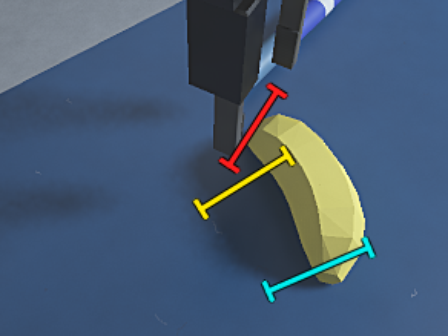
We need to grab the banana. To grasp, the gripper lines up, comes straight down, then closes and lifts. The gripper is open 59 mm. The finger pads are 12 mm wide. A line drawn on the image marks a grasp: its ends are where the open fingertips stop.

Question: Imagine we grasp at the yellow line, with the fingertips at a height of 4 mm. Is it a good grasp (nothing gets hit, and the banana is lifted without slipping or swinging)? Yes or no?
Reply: No
